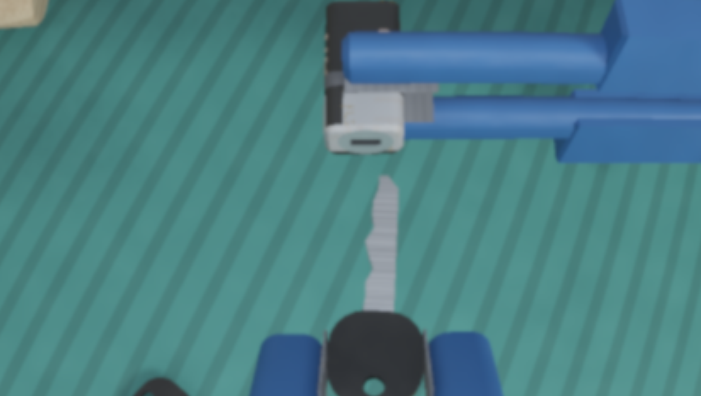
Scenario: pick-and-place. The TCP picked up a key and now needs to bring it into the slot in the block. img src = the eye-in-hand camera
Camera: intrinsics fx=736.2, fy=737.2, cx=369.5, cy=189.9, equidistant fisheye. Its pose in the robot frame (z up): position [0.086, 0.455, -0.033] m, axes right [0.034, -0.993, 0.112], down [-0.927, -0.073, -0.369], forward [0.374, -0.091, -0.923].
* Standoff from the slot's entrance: 9 mm
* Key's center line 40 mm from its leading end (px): (375, 362)

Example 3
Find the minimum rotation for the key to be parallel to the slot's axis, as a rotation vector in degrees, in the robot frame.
[0, -4, 4]
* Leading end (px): (384, 178)
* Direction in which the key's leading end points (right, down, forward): [0.05, -0.90, 0.43]
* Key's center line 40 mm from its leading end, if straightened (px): (387, 365)

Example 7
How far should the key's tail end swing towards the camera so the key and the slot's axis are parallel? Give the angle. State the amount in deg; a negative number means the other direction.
-5

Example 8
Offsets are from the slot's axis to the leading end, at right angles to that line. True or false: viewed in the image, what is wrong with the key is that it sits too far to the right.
True

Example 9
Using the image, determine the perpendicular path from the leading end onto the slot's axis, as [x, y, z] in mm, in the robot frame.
[-0.2, 3.8, -0.7]

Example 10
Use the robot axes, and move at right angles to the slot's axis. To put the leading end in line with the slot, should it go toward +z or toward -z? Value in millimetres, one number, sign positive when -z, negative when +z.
1

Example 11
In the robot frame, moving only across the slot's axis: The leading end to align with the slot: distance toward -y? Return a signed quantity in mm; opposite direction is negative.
-4
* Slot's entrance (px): (365, 142)

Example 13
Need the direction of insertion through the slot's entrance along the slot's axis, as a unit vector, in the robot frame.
[1.00, 0.05, 0.02]
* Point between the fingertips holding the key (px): (375, 347)

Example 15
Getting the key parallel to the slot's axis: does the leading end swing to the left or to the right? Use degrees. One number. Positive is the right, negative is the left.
-3

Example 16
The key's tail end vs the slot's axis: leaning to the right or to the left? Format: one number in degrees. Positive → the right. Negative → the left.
-3
